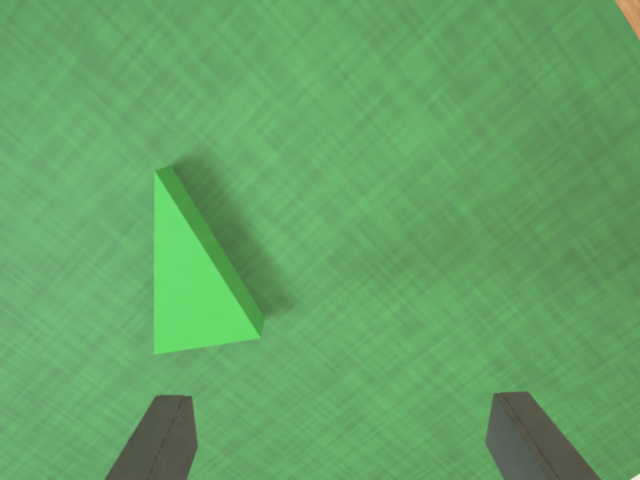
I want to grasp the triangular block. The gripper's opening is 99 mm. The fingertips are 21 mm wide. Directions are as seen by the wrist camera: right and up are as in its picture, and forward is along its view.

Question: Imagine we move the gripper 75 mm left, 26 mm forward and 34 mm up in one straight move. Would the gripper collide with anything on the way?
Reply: No.
